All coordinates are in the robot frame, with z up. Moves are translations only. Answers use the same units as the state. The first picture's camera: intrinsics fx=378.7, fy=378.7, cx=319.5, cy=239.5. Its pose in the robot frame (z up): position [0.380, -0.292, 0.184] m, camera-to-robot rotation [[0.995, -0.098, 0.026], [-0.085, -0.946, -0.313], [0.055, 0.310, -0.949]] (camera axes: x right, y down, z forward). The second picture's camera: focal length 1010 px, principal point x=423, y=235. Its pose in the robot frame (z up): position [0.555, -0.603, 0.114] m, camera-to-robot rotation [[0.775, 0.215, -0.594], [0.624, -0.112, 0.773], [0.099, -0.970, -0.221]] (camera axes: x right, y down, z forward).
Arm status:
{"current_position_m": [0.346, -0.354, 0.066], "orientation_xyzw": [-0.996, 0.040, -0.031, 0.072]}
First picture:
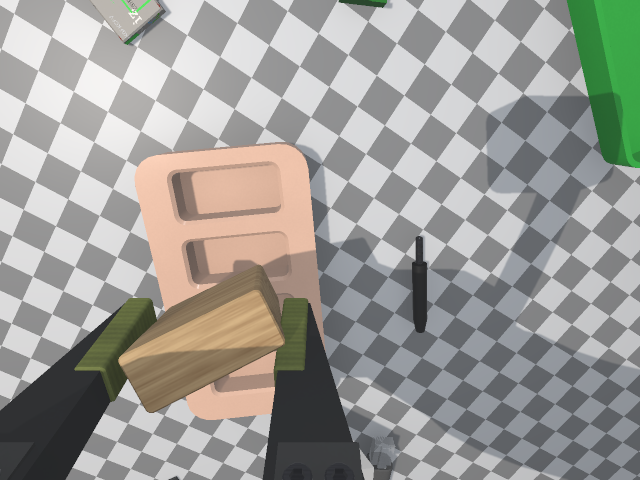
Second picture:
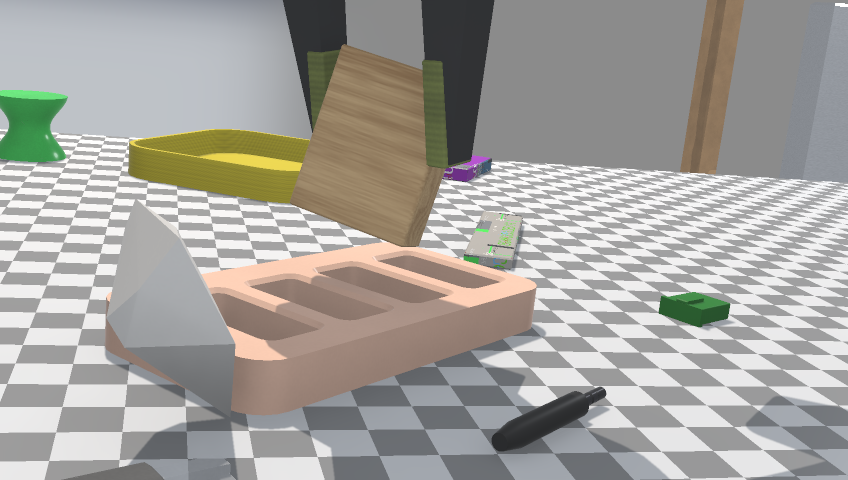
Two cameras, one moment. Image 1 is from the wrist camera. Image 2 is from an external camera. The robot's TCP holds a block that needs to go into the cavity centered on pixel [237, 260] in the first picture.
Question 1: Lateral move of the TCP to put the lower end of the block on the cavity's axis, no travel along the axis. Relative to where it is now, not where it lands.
[0.004, 0.012, 0.000]
